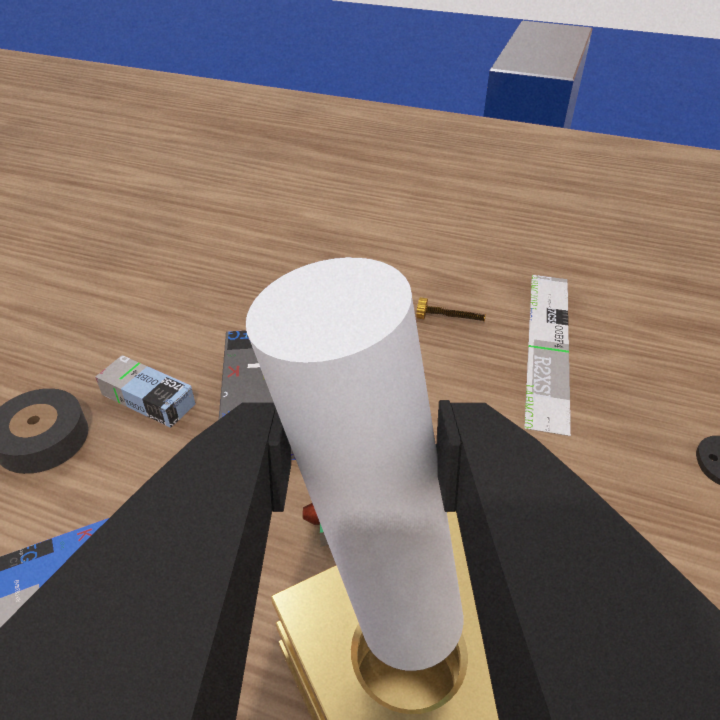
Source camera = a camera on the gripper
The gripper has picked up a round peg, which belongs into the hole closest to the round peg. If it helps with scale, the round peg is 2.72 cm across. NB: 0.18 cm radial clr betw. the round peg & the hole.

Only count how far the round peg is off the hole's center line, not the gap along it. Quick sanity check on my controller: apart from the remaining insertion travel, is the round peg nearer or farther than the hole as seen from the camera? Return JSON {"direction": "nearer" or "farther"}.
{"direction": "nearer"}

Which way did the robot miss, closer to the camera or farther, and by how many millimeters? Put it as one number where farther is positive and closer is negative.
-2.4 mm

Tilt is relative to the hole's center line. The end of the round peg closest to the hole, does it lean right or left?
It leans right.

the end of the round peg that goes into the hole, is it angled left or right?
right

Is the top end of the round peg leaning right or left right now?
Left
